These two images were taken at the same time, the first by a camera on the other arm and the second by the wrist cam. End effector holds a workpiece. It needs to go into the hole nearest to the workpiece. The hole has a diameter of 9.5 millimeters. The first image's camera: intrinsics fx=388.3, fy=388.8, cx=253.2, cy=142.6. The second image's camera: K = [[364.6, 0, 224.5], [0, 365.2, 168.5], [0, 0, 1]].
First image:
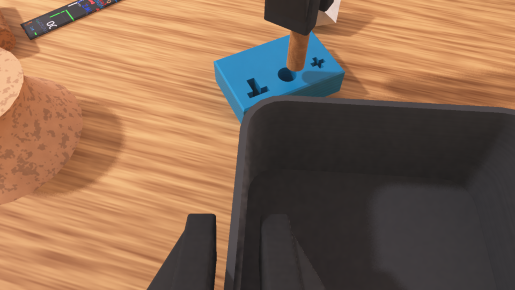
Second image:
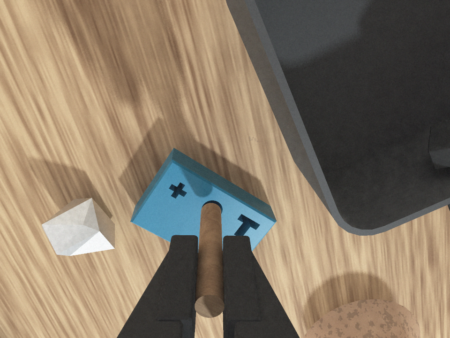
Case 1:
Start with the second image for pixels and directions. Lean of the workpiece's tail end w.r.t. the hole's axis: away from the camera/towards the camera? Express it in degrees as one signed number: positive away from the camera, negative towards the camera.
0

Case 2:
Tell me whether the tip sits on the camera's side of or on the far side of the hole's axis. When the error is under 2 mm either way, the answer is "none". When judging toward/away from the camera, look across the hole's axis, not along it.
Camera's side
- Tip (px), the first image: (295, 65)
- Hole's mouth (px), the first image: (287, 74)
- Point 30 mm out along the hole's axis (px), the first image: (292, 27)
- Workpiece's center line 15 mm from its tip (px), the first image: (299, 40)
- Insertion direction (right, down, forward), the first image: [-0.01, 0.53, 0.85]
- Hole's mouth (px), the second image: (212, 209)
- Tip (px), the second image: (211, 211)
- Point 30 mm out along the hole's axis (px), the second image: (215, 248)
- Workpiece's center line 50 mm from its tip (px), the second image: (209, 294)
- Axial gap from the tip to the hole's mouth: 0.77 cm
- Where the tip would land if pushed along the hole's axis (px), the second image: (210, 203)
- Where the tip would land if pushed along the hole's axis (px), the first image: (293, 75)
